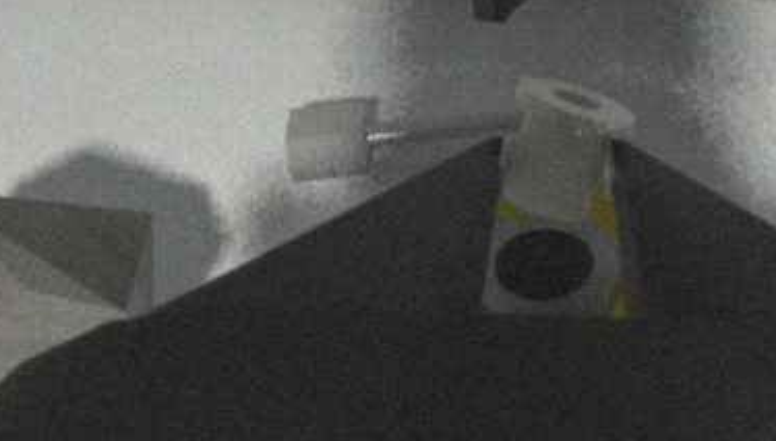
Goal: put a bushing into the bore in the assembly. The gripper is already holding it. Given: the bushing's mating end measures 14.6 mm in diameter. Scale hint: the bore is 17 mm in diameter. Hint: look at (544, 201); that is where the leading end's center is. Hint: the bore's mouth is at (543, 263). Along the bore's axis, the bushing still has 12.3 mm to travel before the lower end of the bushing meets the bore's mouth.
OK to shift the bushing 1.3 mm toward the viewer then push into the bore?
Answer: No. Swing the bushing's upper end 21 deg to the left and 20 deg toward the viewer, pivoting on its leading end. Then make that move, and push it straight in.
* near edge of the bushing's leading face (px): (550, 218)
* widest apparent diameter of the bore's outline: 101 px
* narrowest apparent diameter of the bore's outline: 71 px
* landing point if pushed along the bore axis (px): (547, 257)
